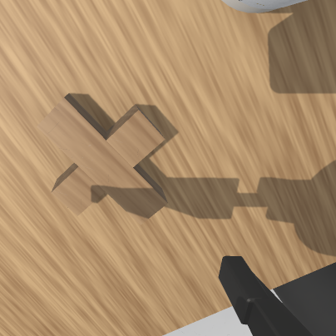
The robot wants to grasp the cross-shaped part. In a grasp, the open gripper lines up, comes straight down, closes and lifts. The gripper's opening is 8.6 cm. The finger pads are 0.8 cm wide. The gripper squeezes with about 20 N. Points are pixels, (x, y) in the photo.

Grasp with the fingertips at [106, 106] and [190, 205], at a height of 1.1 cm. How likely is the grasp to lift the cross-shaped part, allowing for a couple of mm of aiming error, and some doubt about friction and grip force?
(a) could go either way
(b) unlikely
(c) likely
c
